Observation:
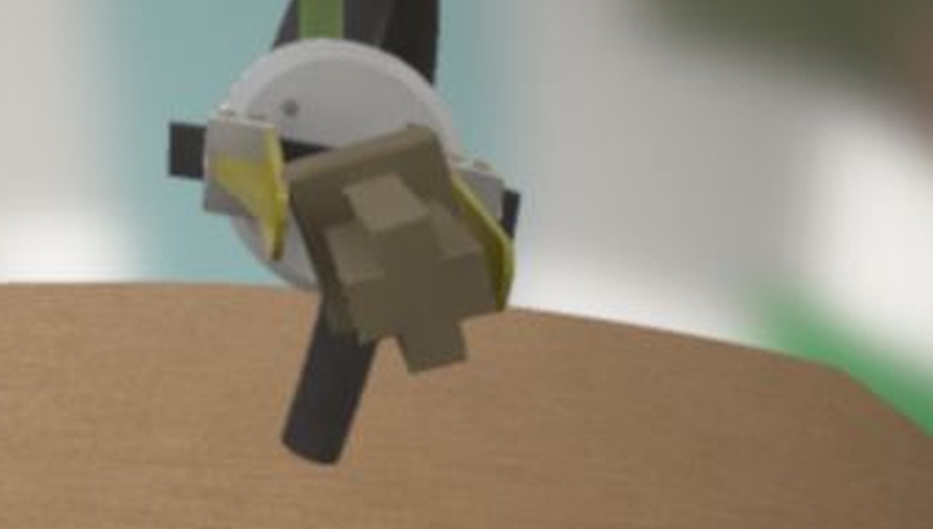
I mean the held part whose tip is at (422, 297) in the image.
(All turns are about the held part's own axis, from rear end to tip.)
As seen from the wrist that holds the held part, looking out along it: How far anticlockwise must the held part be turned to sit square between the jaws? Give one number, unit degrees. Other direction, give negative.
+27
